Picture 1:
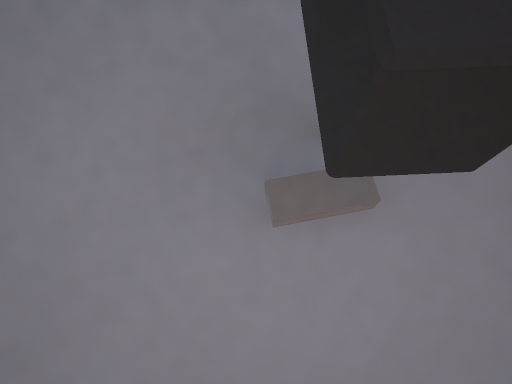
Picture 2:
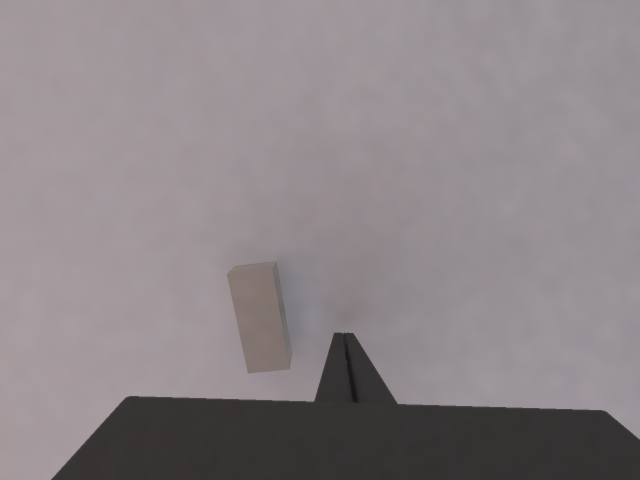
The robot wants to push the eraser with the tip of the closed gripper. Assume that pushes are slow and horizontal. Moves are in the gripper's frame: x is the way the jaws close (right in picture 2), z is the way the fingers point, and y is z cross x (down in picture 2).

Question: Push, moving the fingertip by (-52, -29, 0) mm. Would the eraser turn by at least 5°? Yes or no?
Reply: Yes
